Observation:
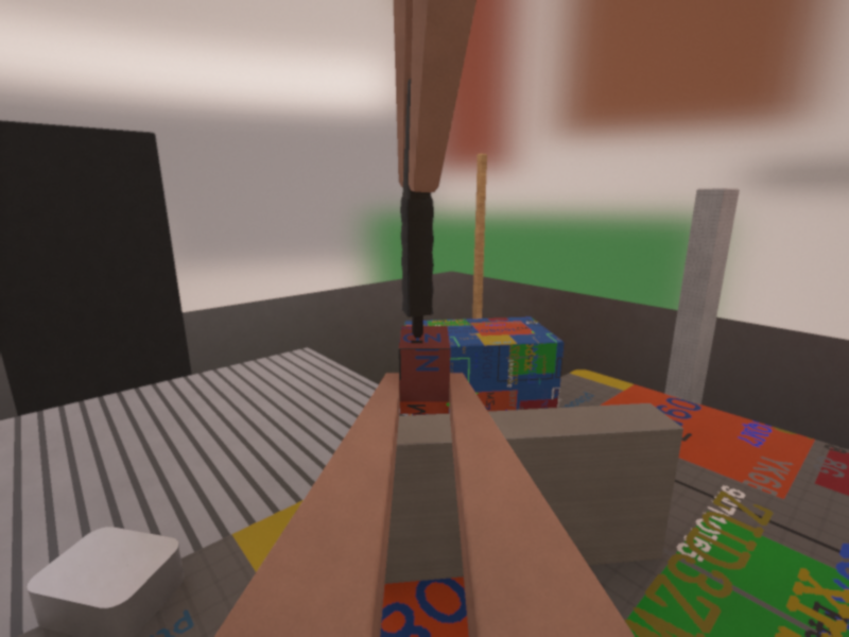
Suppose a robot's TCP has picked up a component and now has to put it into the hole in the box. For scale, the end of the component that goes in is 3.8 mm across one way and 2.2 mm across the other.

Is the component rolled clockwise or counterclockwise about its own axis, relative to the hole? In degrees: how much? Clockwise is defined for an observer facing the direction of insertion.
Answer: Unclear from this view: probably between 2 deg counterclockwise and 50 deg counterclockwise. A closer look or another angle would help.

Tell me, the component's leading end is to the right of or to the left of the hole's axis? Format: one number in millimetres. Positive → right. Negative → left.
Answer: +0.1

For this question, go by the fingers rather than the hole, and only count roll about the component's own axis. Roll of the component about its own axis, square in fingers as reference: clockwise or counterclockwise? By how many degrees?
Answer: Can't tell exactly from this view: somewhere between 42 deg clockwise and 6 deg counterclockwise. A closer look or another angle would help.

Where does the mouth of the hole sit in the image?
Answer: [417, 341]

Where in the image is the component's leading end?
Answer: [417, 337]

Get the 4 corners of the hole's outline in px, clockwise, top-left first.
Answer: [411, 340], [423, 340], [423, 343], [411, 343]

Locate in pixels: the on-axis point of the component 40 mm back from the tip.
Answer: [416, 226]

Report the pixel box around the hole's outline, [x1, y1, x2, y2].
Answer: [411, 340, 423, 343]

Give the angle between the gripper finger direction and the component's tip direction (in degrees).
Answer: 5 deg

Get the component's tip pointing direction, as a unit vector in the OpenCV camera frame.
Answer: [0.00, 0.94, 0.35]

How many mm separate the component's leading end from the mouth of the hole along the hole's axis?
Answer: 1.7 mm

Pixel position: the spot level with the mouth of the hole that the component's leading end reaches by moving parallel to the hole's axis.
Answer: [417, 341]

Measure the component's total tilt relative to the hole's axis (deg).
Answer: 0 deg
